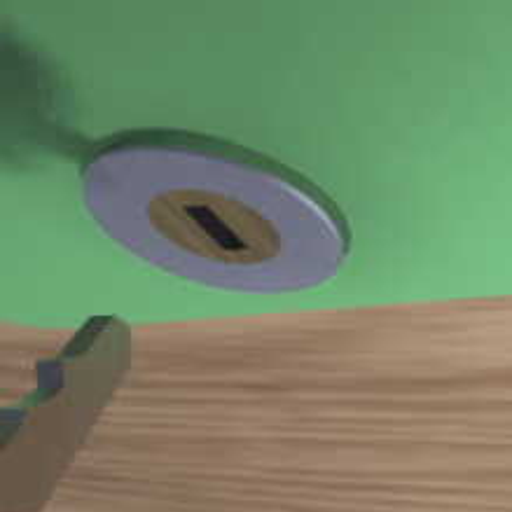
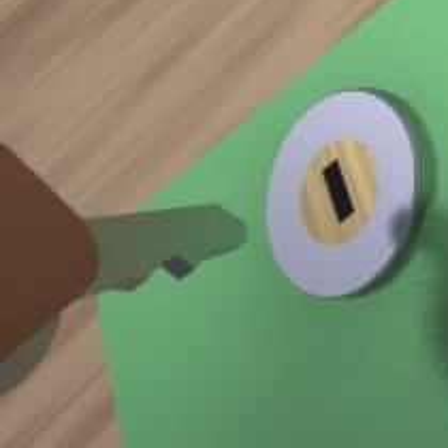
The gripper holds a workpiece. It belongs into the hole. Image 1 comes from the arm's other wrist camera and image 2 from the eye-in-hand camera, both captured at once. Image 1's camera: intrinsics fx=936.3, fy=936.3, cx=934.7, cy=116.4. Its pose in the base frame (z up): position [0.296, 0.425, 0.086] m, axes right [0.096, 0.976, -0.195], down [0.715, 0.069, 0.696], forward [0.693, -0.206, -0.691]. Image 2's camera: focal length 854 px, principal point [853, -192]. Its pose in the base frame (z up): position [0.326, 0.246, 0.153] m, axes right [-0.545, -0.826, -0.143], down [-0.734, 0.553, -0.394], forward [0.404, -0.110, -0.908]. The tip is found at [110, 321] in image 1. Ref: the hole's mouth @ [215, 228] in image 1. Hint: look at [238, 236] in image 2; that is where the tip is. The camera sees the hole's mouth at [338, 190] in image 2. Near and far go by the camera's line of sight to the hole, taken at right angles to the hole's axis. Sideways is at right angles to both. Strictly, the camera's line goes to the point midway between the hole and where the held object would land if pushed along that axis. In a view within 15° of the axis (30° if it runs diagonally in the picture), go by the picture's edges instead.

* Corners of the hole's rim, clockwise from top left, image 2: [321, 170], [337, 157], [355, 211], [339, 224]
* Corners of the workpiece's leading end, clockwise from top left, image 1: [90, 316], [115, 314], [130, 326], [105, 327]
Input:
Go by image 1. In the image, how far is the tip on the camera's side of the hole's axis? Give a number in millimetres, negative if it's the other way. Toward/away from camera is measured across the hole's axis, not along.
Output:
2
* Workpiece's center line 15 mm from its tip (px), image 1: [15, 464]
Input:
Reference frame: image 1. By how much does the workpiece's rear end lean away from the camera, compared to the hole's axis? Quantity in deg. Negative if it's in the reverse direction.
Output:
1.4
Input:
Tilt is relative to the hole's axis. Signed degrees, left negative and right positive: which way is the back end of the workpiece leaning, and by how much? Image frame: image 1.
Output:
+2.0°
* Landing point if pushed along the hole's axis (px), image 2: [348, 214]
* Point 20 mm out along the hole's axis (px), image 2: [189, 215]
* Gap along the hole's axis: 15 mm
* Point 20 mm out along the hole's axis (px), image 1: [111, 381]
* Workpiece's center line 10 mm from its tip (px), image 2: [148, 250]
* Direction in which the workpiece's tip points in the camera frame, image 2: [0.35, 0.29, 0.89]
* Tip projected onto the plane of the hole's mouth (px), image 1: [192, 207]
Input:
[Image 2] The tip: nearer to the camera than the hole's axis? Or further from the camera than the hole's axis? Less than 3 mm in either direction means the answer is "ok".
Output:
ok
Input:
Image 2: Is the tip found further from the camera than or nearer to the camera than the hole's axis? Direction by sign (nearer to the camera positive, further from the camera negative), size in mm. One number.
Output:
2
